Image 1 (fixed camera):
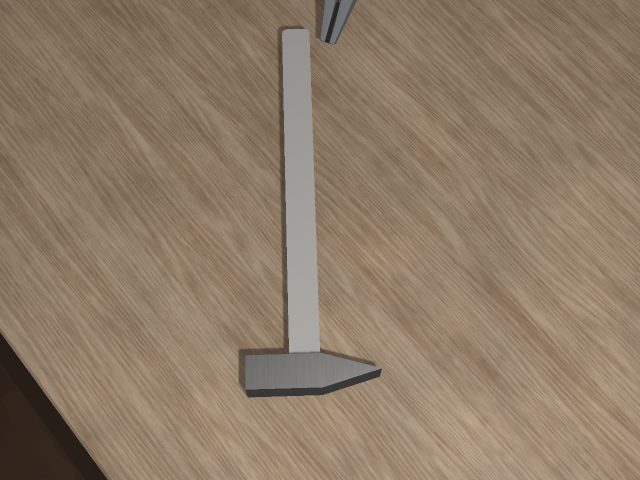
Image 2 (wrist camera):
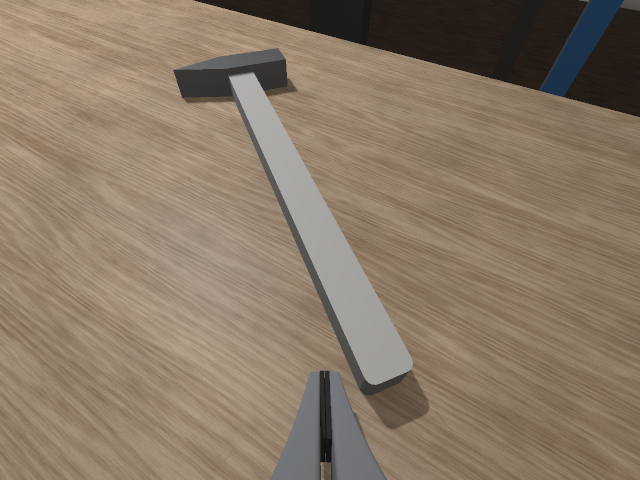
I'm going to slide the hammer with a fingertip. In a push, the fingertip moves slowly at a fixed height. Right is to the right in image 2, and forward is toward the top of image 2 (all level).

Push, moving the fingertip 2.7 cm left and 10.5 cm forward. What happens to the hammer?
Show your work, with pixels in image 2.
The push goes from (324, 380) to (275, 188).
In image 2, it goes mostly up.
The center of mass is at (248, 86).
The push's line passes through the center of mass.
Pushing up, through the center of mass, slides it with almost no turn.
Answer: It slides along with almost no turn.
